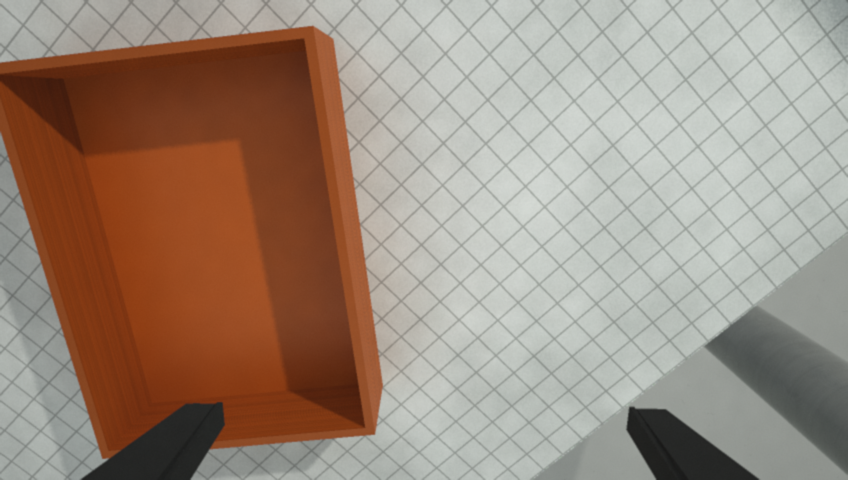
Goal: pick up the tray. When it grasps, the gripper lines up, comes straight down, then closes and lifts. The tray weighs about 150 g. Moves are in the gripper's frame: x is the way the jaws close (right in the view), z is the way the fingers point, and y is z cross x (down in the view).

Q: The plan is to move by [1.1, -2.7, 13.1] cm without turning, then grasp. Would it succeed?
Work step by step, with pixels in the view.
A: Open fingertips: [357, 186] and [549, 188]
Their height above the table: 2.3 cm
Way in: a finger hits the tray at [339, 199].
Answer: No
